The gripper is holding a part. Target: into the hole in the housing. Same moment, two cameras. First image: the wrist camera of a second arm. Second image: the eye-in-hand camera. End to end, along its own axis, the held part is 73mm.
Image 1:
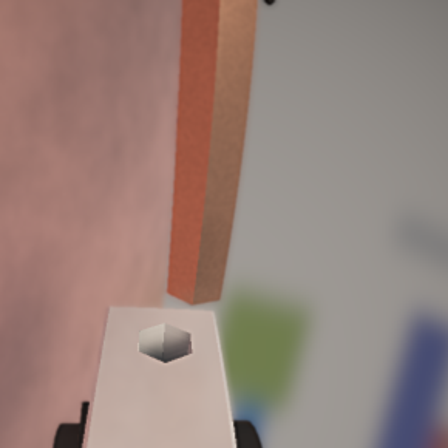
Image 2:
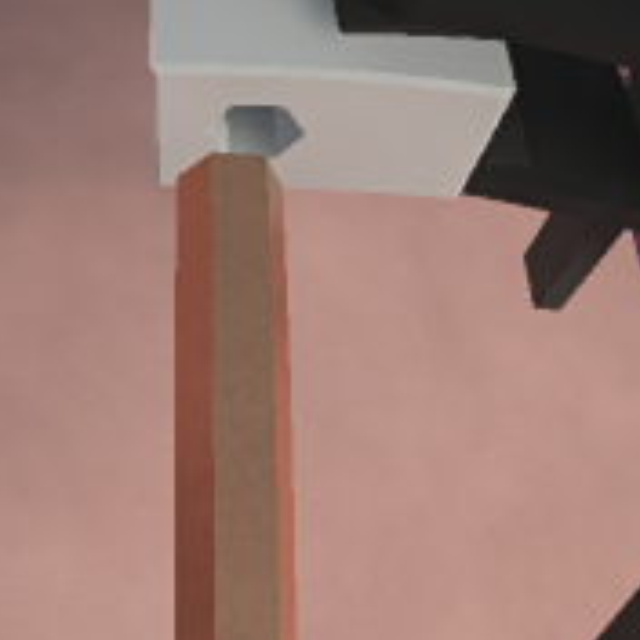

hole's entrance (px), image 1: (165, 341)
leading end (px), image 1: (193, 291)
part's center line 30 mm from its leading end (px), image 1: (214, 91)
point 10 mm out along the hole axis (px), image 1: (169, 290)
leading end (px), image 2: (229, 175)
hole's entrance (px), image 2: (255, 132)
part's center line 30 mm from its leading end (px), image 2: (234, 499)
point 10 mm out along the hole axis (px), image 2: (259, 215)
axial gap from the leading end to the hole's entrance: 8 mm
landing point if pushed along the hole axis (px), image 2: (227, 106)
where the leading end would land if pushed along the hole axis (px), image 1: (188, 331)
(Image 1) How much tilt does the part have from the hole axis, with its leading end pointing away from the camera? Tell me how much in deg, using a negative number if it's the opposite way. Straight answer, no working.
0
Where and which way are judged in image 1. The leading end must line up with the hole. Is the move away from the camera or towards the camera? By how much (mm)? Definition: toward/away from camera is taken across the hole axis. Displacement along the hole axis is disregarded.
towards, 3 mm
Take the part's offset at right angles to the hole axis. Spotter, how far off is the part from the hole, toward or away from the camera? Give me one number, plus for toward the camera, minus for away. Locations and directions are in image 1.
-3 mm
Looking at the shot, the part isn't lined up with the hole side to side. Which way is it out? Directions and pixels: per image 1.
Right
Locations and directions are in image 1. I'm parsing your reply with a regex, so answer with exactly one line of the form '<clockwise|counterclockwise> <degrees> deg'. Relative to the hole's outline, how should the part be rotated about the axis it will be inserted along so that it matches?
counterclockwise 8 deg
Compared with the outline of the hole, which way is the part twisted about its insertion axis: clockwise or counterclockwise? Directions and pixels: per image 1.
It's twisted clockwise.
